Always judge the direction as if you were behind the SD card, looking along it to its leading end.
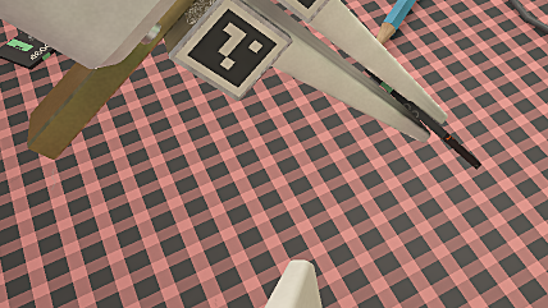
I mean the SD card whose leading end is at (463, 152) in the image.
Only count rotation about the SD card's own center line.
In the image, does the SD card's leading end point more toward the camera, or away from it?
Toward
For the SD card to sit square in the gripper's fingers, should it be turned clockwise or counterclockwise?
Clockwise
